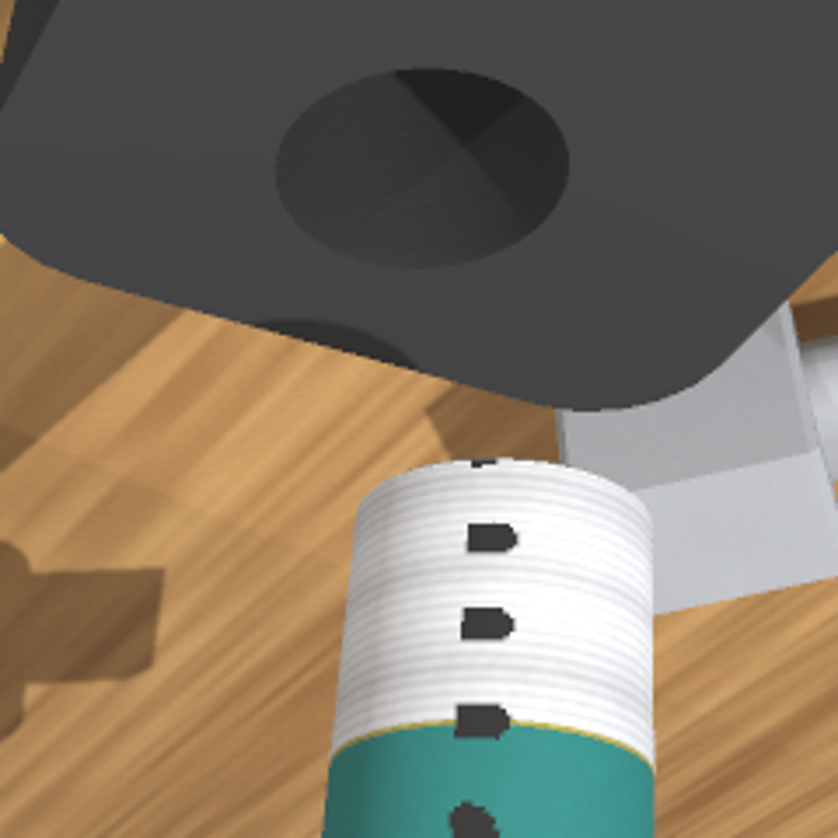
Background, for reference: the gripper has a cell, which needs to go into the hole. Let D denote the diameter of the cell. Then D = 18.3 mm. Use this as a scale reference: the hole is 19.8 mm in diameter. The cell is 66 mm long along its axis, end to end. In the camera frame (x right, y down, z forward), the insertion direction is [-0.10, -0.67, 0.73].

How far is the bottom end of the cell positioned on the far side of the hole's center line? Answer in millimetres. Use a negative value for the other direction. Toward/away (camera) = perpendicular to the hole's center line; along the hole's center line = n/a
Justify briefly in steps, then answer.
Tip at (504, 519), hole at (423, 173)
Gap along the axis ≈ 21.3 mm
Pushed straight in, it lands at (487, 253)
Its miss has a component of 83.6 px away from the camera
Scale that way ≈ 9.56 px/mm
Offset = 83.6 / 9.56 = 8.7 mm
=> 8.7

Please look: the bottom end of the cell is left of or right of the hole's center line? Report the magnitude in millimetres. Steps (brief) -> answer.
Tip at (504, 519), hole at (423, 173)
Gap along the axis ≈ 21.3 mm
Pushed straight in, it lands at (487, 253)
Its miss has a component of 59.7 px right
Scale that way ≈ 14.49 px/mm
Offset = 59.7 / 14.49 = 4.1 mm
=> right, 4.1 mm

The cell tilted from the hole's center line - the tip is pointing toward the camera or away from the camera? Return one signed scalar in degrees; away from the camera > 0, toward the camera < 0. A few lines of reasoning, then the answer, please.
Tip at (504, 519)
10 mm back along its center line: (496, 682)
If it were straight, that would be at (514, 672)
The difference has a component of 11.1 px away from the camera
At about 8.3 px/mm, that's 11.1 / 8.3 = 1.3 mm
Its tail end leans asin(1.3 / 10) = 7° that way, so its tip points toward the camera
=> -7

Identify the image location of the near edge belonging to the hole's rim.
(416, 68)

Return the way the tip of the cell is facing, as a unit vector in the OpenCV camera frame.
[0.01, -0.77, 0.64]
